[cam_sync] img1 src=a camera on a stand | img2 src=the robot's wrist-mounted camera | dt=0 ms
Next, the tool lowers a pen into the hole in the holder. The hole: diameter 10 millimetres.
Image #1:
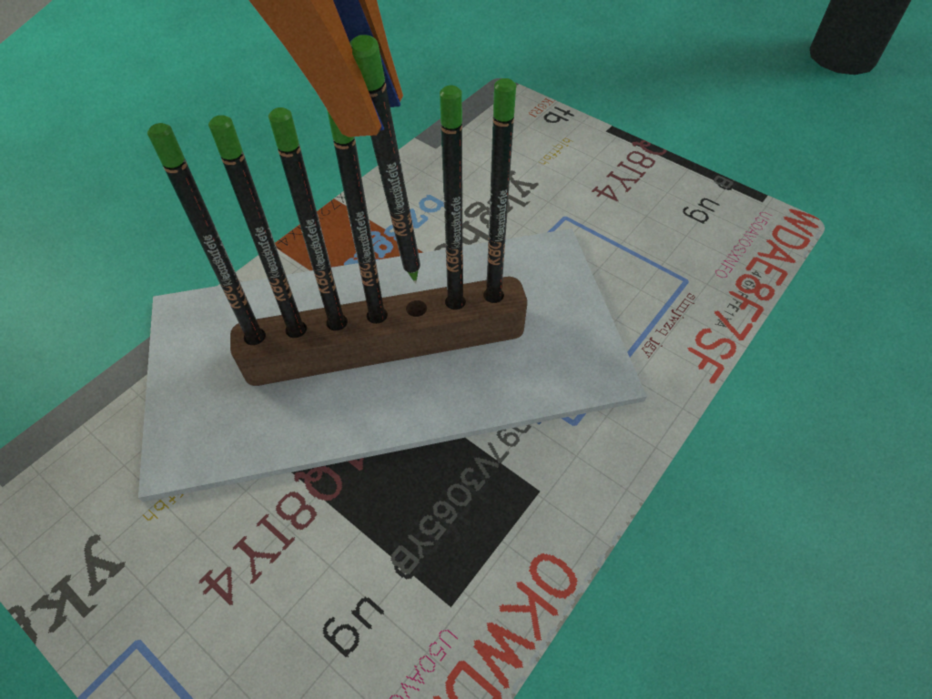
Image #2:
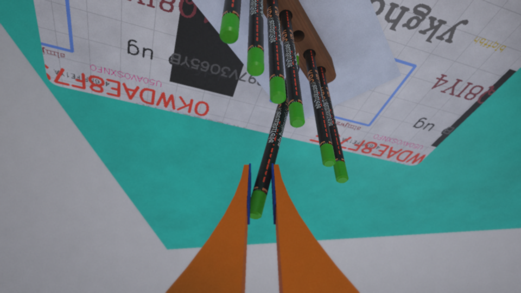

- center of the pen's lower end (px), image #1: (415, 282)
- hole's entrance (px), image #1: (416, 308)
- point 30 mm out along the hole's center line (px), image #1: (412, 265)
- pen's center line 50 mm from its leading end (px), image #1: (402, 221)
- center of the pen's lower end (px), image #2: (298, 53)
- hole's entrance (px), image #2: (298, 36)
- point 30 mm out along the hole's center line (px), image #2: (301, 58)
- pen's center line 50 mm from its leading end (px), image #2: (285, 100)
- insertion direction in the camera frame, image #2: [0.00, -0.74, 0.67]
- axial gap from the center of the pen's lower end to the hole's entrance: 20.7 mm
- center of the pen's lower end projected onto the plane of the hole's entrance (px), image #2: (295, 38)
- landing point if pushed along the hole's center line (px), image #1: (418, 311)
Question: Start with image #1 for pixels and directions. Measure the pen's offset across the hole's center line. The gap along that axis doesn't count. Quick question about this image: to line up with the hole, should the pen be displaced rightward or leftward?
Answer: It should be displaced leftward.
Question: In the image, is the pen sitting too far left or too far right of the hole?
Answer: Right
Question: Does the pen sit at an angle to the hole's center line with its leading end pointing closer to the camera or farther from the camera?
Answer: farther
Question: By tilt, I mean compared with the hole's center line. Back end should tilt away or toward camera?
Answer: away
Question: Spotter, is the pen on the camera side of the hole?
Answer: Yes
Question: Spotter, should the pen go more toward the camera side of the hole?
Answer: No
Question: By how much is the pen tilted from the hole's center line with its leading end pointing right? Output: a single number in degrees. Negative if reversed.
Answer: +3
